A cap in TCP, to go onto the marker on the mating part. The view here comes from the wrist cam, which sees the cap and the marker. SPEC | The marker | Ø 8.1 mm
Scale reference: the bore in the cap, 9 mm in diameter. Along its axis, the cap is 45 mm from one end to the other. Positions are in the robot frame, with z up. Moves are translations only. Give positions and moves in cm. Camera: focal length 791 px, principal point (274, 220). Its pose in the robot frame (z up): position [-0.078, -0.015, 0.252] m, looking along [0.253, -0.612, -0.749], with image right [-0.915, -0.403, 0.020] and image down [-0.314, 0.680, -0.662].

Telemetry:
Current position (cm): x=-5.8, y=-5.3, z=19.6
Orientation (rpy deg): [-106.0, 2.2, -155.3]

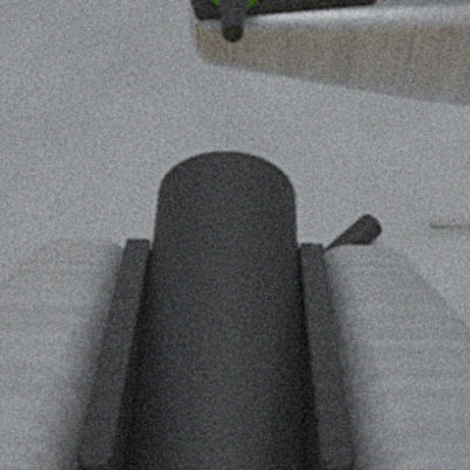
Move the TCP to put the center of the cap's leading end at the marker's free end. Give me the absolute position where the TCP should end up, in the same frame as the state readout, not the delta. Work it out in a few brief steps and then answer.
Now at x=-5.8, y=-5.3, z=19.6
Move by x=1.0, y=-2.3, z=0.0
x: -5.8 + 1.0 = -4.8
y: -5.3 - 2.3 = -7.6
z: 19.6 + 0.0 = 19.6
Final answer: x=-4.8, y=-7.6, z=19.6
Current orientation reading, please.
[-106.0, 2.2, -155.3]
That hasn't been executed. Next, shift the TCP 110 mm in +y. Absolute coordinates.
x=-5.8, y=5.7, z=19.6
